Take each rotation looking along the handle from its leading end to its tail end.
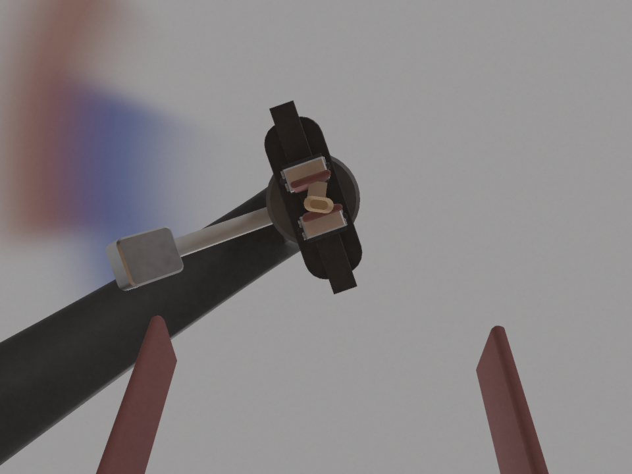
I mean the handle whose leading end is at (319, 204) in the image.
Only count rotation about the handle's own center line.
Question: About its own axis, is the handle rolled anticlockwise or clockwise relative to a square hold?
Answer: clockwise

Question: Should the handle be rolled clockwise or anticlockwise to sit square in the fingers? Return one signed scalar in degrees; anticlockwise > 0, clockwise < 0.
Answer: +27
